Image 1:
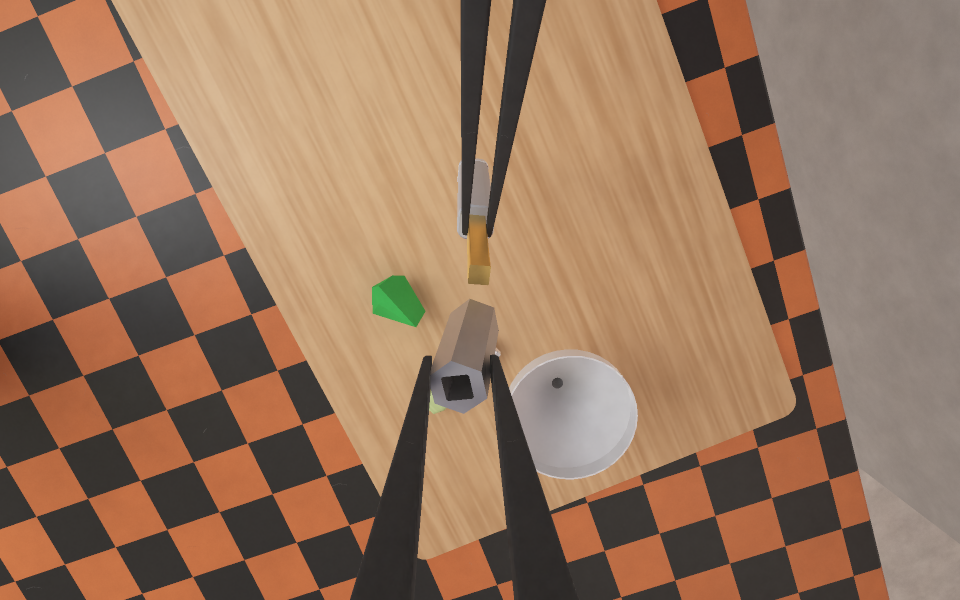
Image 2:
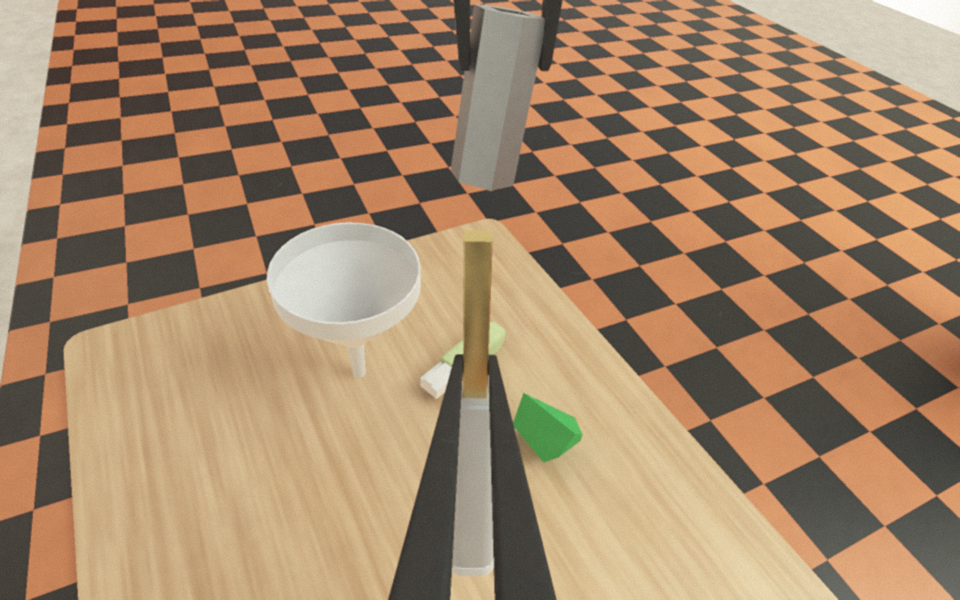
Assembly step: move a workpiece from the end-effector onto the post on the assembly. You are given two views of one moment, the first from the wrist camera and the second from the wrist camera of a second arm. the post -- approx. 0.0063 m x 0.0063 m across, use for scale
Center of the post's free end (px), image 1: (479, 275)
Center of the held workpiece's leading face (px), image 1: (474, 321)
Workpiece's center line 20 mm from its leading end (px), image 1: (465, 356)
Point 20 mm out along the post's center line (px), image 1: (481, 308)
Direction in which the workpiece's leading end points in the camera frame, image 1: [0.11, -0.42, 0.90]
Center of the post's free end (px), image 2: (478, 235)
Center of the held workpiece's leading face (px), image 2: (481, 178)
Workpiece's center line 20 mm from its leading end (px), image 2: (497, 87)
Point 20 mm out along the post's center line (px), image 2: (480, 144)
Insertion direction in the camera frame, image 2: [-0.02, 0.87, 0.49]
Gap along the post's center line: 9.8 mm
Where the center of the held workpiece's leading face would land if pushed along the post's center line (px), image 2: (480, 219)
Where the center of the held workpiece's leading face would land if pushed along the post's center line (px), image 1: (474, 304)
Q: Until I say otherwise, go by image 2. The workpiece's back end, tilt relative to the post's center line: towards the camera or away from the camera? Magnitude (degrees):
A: 3° towards
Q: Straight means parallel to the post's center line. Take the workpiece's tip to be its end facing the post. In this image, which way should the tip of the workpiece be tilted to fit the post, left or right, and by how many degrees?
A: Right, 8 degrees
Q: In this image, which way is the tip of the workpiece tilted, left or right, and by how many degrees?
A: Left, 8 degrees
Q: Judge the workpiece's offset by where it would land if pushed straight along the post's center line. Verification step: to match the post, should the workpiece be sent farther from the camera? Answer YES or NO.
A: NO
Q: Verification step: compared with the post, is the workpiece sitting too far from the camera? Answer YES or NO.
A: YES
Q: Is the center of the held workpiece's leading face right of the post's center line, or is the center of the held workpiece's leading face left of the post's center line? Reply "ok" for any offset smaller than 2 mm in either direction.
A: ok
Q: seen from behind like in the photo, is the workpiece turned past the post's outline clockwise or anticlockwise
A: anticlockwise
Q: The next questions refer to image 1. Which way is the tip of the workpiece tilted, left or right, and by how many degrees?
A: Right, 8 degrees
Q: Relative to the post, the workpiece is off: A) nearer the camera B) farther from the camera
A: B
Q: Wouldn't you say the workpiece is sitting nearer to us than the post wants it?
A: No
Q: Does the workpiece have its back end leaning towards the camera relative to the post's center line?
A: Yes
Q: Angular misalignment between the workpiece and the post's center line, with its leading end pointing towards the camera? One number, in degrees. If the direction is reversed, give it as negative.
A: -4
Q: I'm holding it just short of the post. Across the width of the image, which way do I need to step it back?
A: To the right.
